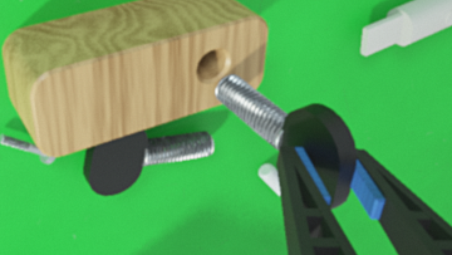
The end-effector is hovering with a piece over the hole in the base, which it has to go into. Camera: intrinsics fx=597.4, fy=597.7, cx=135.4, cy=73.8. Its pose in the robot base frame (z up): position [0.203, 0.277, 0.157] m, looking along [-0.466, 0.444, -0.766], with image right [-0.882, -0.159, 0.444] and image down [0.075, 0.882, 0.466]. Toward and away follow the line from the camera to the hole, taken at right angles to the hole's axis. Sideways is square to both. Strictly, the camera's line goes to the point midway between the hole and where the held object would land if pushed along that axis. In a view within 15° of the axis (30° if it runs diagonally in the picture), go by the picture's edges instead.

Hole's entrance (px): (213, 66)
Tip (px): (227, 87)
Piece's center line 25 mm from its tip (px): (279, 129)
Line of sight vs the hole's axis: 45°
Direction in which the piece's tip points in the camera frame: [-0.47, -0.46, 0.75]
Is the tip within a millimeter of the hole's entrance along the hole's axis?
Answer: Yes
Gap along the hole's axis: 0.3 mm
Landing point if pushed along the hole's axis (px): (226, 86)
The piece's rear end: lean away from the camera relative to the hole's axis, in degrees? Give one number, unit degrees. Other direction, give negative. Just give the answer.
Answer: +1
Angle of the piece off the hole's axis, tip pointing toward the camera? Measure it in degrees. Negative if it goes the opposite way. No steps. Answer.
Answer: +1
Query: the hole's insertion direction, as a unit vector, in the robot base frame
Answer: [0.00, 0.00, -1.00]
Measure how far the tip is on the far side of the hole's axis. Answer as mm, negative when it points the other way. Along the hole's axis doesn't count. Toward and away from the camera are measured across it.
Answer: +10.5
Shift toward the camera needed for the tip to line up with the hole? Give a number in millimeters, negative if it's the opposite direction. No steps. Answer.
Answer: +10.5
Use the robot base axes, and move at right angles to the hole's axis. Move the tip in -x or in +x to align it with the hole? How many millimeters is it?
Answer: +x, 7.3 mm
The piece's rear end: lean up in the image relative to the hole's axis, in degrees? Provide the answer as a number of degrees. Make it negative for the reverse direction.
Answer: +1
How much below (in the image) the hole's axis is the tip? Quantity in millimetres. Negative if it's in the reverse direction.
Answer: +2.2
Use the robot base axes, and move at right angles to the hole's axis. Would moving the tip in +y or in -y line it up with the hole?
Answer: -y
